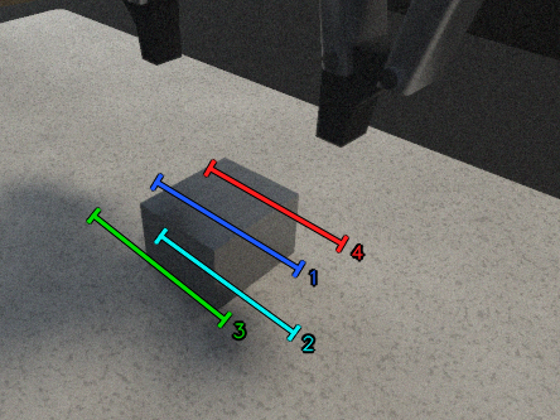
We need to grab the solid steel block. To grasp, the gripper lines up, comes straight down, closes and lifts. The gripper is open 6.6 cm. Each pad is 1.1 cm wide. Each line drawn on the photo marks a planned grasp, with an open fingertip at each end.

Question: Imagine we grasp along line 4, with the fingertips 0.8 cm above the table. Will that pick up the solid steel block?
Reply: No.
